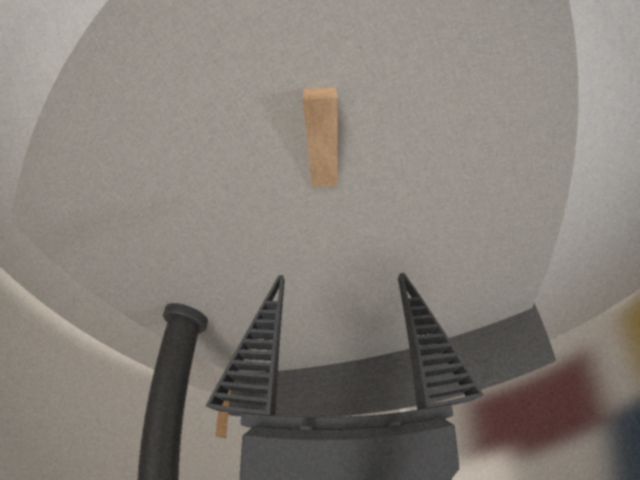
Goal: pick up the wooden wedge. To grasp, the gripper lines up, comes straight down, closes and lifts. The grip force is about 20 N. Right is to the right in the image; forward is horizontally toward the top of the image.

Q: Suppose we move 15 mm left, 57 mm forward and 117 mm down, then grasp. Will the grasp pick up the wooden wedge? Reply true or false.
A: true

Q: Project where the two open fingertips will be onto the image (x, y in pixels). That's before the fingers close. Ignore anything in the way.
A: (275, 106) and (359, 104)

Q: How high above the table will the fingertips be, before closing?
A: 9 mm

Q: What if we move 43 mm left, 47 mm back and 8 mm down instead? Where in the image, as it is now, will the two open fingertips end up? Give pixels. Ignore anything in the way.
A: (234, 305) and (321, 306)

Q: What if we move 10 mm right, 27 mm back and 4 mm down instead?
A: (304, 298) and (402, 295)
